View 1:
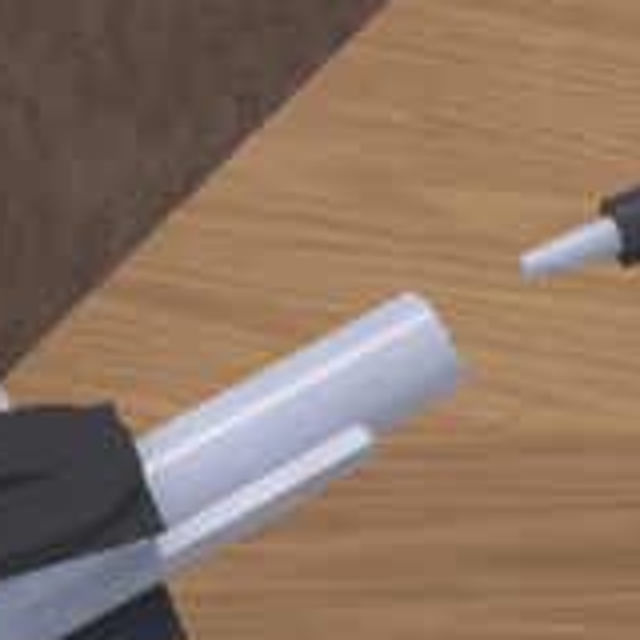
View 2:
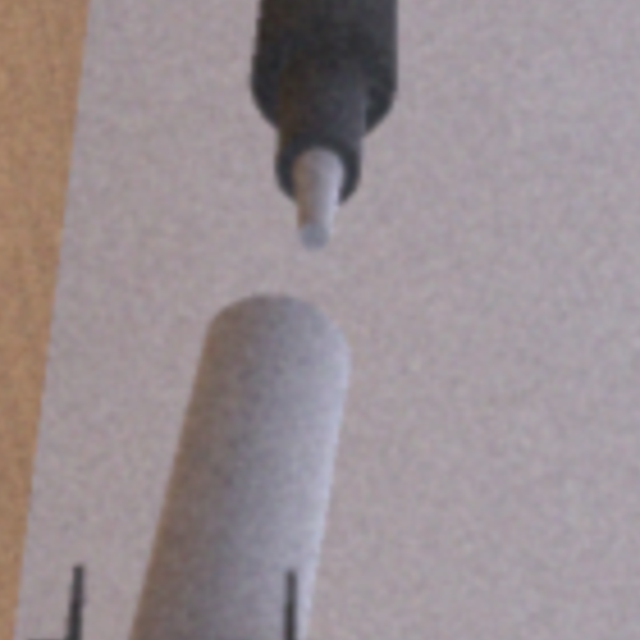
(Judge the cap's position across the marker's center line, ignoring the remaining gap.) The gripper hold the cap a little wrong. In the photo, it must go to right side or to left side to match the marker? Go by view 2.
Right side

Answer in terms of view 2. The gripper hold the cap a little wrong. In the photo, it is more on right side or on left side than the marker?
Left side

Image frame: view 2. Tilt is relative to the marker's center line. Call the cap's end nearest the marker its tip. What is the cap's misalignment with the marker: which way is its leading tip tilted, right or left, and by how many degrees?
Right, 5 degrees

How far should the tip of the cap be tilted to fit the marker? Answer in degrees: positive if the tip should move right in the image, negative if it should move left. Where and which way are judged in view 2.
-5°

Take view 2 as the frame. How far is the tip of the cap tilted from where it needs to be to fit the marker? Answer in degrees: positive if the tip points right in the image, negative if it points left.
+5°

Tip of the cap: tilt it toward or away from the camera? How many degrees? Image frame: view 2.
Away, 7°

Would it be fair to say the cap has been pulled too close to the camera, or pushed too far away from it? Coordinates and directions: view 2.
pushed

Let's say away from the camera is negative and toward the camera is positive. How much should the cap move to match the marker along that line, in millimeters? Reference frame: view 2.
+3.2 mm
